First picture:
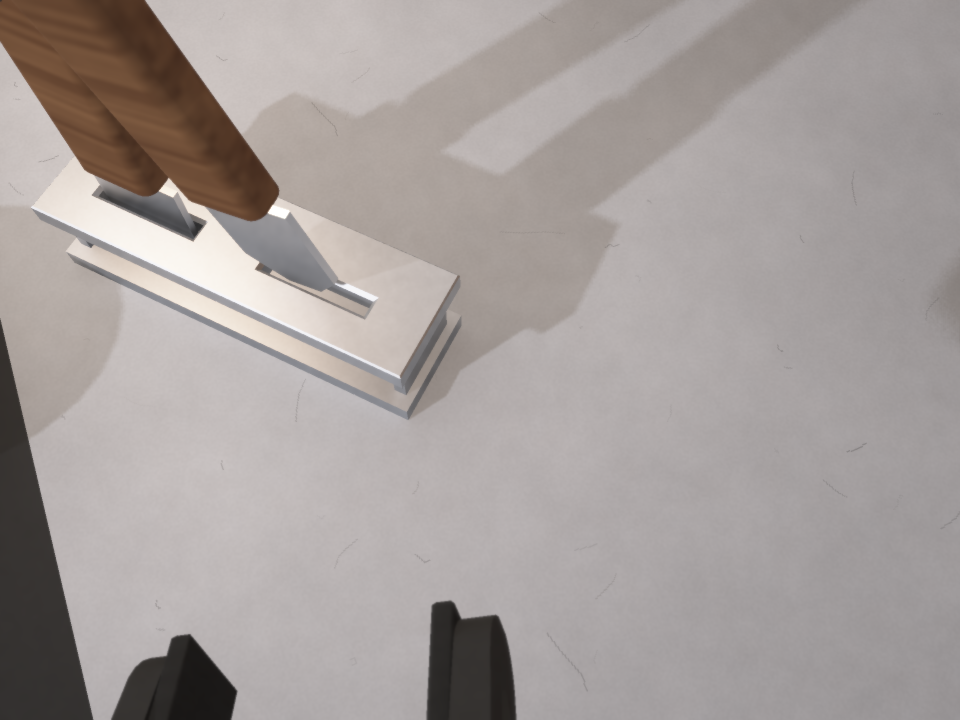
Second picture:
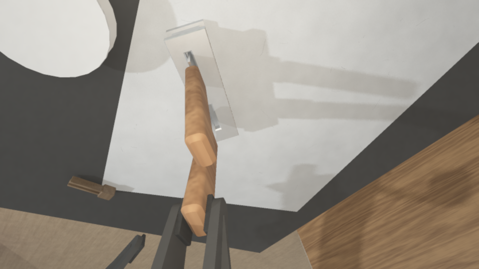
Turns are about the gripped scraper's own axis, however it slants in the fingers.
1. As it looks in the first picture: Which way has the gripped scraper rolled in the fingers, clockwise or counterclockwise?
Counterclockwise

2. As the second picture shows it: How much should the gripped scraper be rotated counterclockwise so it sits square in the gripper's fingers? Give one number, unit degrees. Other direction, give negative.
-2

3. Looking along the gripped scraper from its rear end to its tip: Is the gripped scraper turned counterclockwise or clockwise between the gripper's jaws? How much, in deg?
2 degrees counterclockwise
